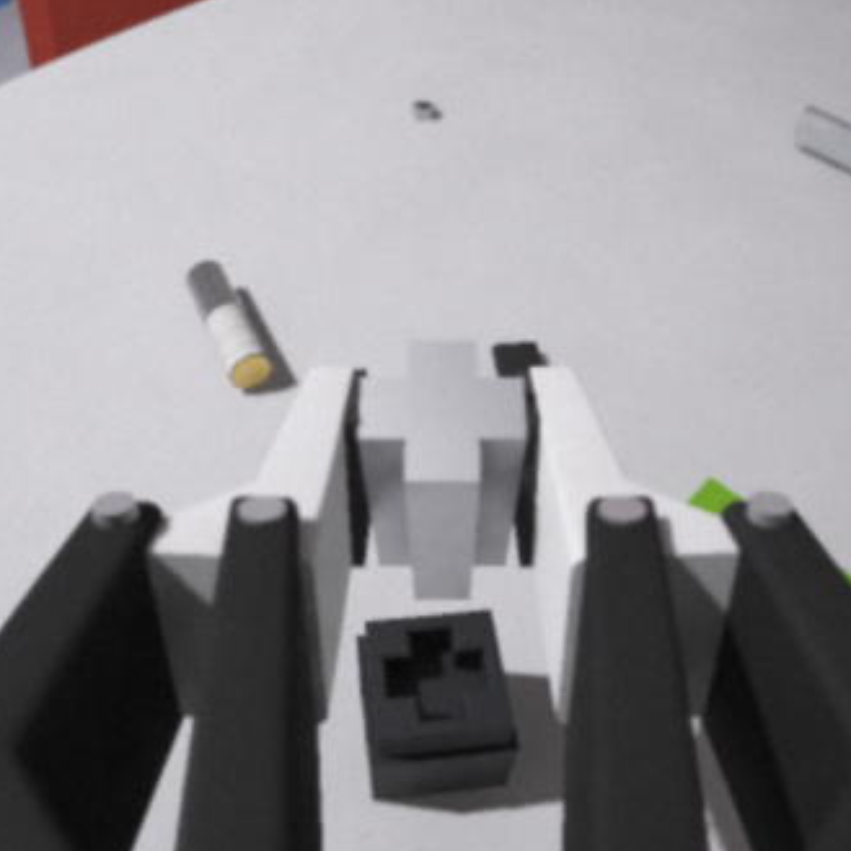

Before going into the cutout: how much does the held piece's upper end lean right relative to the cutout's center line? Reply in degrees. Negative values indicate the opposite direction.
-2
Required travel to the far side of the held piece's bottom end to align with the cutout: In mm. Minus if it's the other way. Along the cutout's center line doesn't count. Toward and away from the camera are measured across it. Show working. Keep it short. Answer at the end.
Lower end at [442, 541], cutout at [437, 671]
Gap along the axis ≈ 45.4 mm
Pushed straight in, it lands at [430, 662]
Its miss has a component of 8.7 px to the far side
Scale that way ≈ 4.37 px/mm
Offset = 8.7 / 4.37 = 2.0 mm
Answer: -2.0
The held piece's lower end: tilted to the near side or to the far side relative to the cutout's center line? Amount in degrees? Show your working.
Lower end at [442, 541]
30 mm back along its center line: [442, 451]
If it were straight, that would be at [453, 420]
The difference has a component of 29.8 px to the near side
At about 5.65 px/mm, that's 29.8 / 5.65 = 5.3 mm
Its upper end leans asin(5.3 / 30) = 10° that way, so its lower end points to the far side
Answer: far side, 10 degrees
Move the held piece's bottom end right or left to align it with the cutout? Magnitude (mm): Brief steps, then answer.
Lower end at [442, 541], cutout at [437, 671]
Gap along the axis ≈ 45.4 mm
Pushed straight in, it lands at [430, 662]
Its miss has a component of 7.7 px left
Scale that way ≈ 4.94 px/mm
Offset = 7.7 / 4.94 = 1.6 mm
Answer: right, 1.6 mm
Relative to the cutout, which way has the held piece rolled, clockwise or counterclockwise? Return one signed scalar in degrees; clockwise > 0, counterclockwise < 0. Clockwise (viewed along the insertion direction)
8
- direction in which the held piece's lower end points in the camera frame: [0.00, 0.59, 0.81]
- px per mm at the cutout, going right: 5.0
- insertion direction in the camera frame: [-0.05, 0.72, 0.70]
